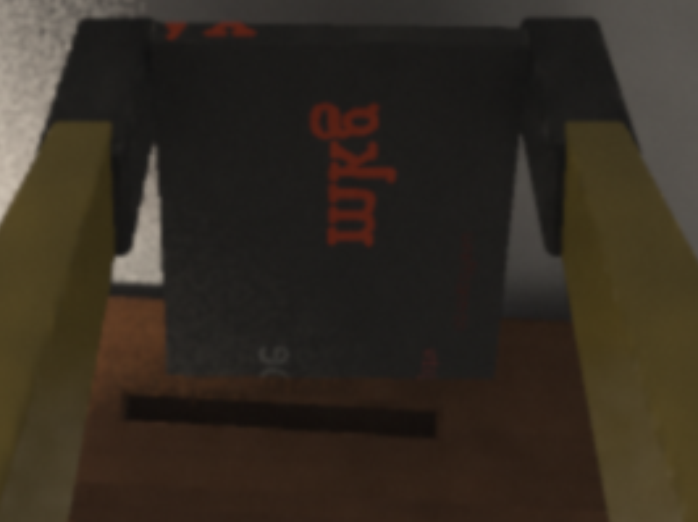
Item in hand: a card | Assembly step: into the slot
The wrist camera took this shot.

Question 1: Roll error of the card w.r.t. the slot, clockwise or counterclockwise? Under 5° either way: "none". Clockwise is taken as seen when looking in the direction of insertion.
none
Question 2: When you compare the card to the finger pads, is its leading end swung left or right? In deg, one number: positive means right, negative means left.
-1
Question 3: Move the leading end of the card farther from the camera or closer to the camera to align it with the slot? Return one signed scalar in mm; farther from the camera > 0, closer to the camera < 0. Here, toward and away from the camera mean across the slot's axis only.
2.4
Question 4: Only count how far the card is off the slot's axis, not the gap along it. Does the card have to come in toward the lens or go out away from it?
out
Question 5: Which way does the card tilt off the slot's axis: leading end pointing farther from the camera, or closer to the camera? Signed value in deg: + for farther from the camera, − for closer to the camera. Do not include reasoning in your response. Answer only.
-8
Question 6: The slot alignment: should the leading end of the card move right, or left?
left
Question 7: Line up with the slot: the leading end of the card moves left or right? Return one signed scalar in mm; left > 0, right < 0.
3.9
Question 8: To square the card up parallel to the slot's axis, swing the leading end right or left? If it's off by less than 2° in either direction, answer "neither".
neither
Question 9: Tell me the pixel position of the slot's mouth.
(280, 412)
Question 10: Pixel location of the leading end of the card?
(330, 368)
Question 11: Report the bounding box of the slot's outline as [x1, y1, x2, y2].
[123, 390, 437, 434]
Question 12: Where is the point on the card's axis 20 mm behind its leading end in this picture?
(336, 170)
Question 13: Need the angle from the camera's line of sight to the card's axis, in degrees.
42
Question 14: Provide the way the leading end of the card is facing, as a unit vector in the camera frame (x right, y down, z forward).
[-0.02, 0.75, 0.66]
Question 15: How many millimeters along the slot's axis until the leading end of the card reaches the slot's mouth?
9.6 mm
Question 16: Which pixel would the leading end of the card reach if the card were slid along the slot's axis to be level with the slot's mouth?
(331, 437)
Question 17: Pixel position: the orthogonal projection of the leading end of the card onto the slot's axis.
(278, 343)
